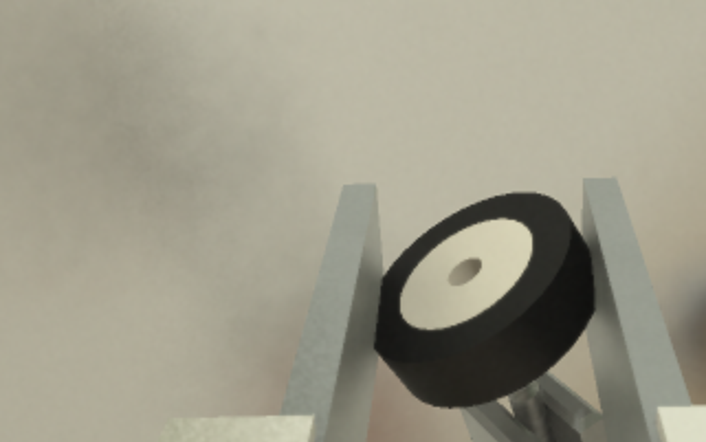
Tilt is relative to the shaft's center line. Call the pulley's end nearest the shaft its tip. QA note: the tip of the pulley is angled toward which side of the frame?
Right
